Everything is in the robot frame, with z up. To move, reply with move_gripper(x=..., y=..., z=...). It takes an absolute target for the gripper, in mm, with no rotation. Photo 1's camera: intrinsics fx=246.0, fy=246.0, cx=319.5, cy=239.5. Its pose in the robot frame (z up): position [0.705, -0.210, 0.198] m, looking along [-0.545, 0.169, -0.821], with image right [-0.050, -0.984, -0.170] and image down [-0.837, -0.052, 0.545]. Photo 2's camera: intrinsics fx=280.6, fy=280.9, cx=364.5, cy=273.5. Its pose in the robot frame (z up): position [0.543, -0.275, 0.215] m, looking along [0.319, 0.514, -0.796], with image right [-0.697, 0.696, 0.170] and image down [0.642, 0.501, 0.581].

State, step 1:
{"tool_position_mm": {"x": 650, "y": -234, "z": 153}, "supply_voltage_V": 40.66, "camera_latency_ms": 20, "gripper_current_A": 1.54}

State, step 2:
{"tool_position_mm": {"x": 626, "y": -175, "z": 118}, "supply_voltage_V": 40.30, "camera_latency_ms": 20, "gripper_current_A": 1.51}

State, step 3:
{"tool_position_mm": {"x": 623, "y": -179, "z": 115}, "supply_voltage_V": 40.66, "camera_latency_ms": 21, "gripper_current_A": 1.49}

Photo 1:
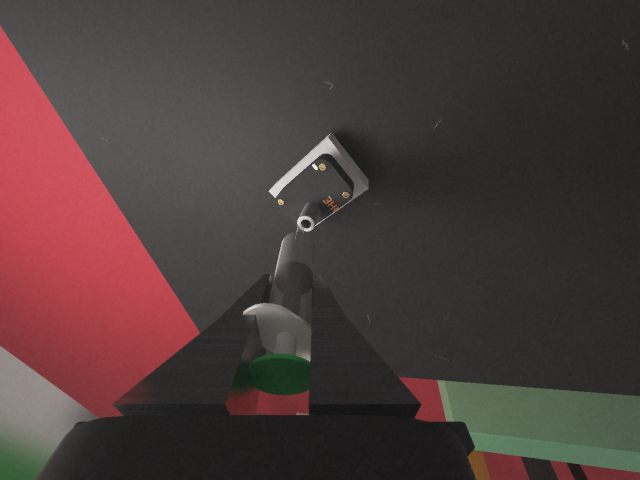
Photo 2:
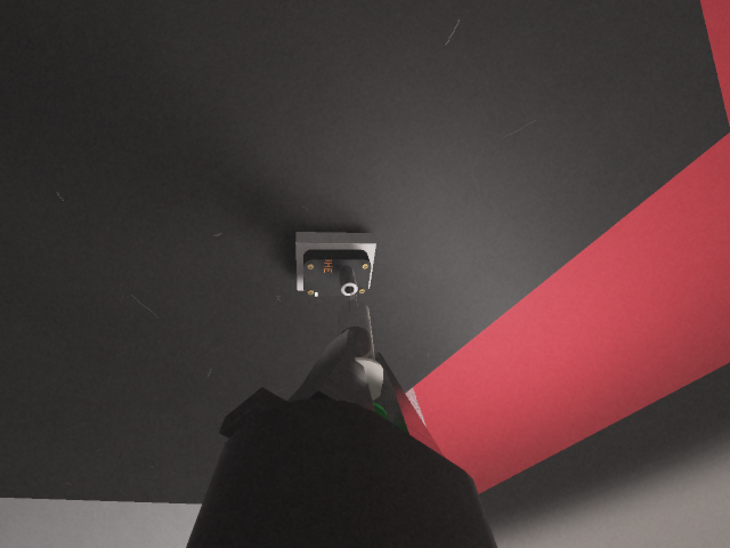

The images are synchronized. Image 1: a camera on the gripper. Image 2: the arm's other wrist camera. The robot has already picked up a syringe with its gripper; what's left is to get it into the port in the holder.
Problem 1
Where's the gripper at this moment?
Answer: {"x": 623, "y": -179, "z": 115}
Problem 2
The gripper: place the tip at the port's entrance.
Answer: move_gripper(x=623, y=-182, z=111)
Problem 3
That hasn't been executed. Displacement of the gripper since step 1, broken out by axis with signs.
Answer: {"x": -27, "y": 55, "z": -38}
